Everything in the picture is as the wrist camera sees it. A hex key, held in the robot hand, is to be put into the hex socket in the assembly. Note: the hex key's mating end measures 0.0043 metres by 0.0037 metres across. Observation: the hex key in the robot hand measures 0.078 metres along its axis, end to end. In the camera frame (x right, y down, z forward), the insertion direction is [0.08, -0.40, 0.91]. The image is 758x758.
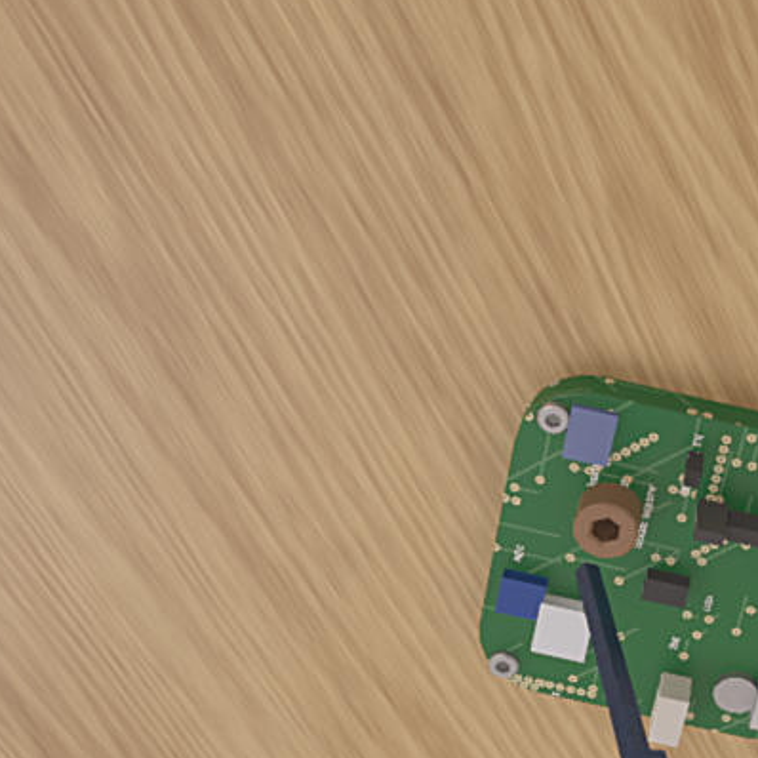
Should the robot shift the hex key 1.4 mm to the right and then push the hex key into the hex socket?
No. Tilt the hex key's rear end 14.3 degrees to the left and 9.1 degrees away from the viewer, pivoting on its tip. Roll it 21.5 degrees clockwise, as seen from its rear end. Then make that move, and guide it straight in.
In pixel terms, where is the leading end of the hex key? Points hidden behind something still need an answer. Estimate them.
(587, 573)
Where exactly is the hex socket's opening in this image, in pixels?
(605, 532)
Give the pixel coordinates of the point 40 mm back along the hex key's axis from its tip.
(632, 743)
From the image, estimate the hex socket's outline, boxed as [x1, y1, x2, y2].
[590, 519, 619, 544]
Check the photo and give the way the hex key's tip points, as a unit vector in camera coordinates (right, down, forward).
[-0.20, -0.30, 0.93]
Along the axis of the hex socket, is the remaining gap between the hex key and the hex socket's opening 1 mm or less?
No
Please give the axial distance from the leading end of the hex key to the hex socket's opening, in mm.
11.0 mm
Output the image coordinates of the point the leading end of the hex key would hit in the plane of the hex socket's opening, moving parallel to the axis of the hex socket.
(596, 530)
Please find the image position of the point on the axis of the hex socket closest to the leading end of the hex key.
(596, 575)
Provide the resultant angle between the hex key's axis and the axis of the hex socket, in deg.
16.9 degrees
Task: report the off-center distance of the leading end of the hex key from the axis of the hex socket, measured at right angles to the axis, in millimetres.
1.4 mm
